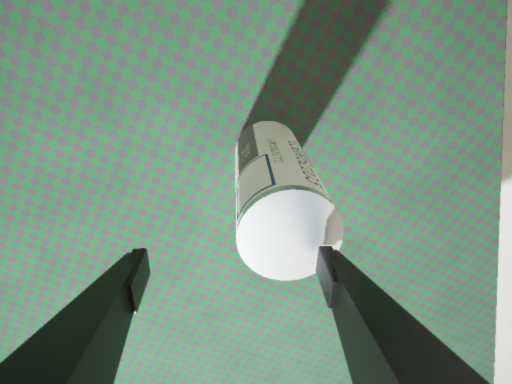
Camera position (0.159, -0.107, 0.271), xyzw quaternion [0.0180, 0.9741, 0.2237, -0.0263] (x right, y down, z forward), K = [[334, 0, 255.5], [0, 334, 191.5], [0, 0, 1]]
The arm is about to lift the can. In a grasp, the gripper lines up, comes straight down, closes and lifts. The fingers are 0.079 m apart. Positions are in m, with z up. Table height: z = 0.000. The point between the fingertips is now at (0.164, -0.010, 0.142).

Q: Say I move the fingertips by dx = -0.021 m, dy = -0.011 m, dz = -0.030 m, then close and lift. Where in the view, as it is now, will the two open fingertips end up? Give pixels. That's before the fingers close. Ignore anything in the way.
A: (197, 207) and (343, 206)

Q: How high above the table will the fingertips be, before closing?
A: 0.113 m

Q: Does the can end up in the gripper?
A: Yes.

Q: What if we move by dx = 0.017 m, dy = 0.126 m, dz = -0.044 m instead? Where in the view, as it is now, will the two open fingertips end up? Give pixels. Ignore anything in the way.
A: (167, 362) and (273, 359)

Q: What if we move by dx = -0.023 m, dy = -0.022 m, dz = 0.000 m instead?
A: (194, 216) and (370, 215)
